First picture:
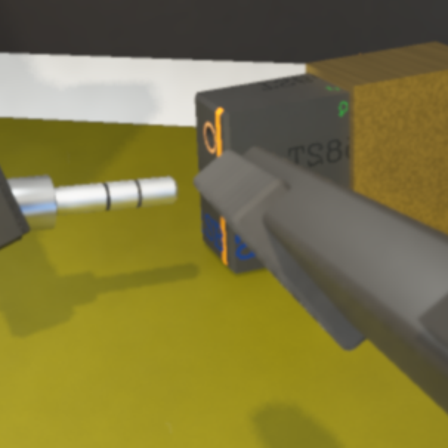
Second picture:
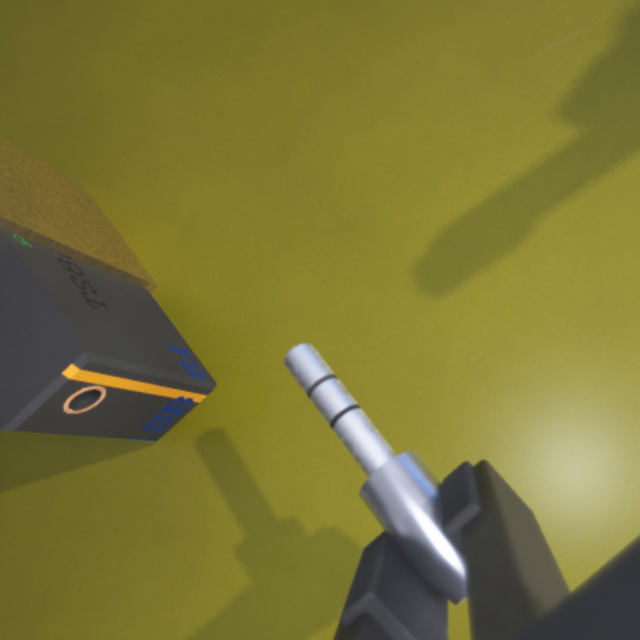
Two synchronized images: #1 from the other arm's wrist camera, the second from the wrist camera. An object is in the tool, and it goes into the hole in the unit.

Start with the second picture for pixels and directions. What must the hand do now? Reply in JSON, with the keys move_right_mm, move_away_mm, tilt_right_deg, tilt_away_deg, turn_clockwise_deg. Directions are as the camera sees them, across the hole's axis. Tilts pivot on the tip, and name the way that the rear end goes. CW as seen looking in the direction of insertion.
{"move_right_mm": -37.9, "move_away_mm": 20.7, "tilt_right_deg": 2, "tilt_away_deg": 5, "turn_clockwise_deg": 0}
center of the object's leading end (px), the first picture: (174, 189)
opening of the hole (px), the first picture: (210, 137)
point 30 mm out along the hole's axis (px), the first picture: (108, 156)
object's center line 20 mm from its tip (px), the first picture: (92, 198)
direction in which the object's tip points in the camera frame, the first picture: [0.97, -0.08, 0.22]
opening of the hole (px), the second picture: (85, 399)
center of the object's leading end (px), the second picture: (295, 351)
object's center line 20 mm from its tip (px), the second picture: (355, 430)
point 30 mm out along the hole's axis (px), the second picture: (159, 511)
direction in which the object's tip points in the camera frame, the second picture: [-0.61, -0.72, 0.33]
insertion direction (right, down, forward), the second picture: [-0.63, -0.74, 0.24]
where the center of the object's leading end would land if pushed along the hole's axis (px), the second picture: (220, 255)
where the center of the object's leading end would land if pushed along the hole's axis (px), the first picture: (278, 170)
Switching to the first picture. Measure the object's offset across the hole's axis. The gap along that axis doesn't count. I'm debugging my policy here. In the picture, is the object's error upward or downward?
Downward
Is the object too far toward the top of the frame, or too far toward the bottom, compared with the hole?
Too far toward the bottom
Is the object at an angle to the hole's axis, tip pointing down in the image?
yes
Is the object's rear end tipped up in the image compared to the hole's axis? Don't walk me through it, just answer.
yes
